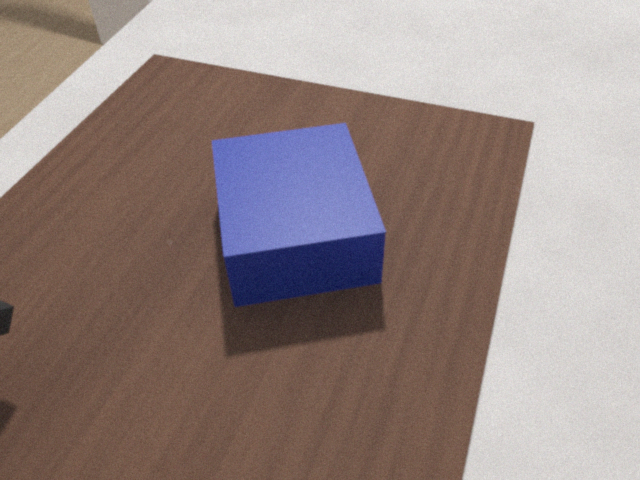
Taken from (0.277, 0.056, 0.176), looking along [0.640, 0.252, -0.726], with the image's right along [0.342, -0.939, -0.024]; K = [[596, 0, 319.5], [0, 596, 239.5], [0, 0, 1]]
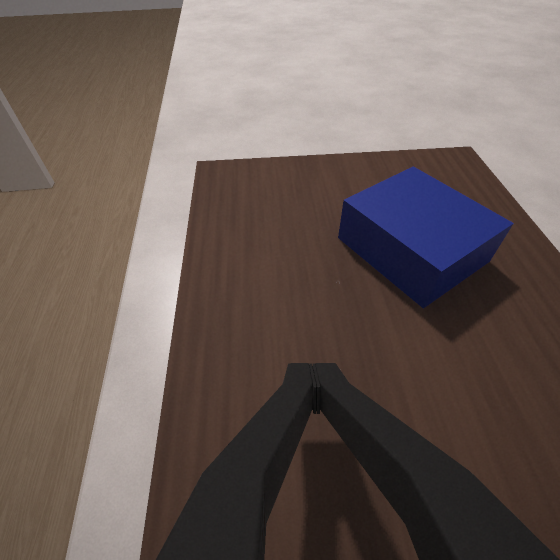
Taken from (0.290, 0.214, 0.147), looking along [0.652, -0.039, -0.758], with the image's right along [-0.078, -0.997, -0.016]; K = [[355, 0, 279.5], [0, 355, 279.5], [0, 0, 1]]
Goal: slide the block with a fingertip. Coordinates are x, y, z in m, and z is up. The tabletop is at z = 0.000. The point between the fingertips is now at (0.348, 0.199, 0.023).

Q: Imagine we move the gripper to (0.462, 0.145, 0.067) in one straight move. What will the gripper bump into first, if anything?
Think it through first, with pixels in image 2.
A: Path of the gripper's tip: (312, 375) to (394, 111)
Height above the table: 0.023 m to 0.067 m
Nothing is in the way.
Answer: Nothing

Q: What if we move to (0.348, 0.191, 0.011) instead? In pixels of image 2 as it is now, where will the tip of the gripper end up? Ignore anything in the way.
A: (330, 387)

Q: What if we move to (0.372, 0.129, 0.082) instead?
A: (543, 194)

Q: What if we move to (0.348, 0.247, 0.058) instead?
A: (155, 334)

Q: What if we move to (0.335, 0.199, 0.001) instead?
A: (313, 431)
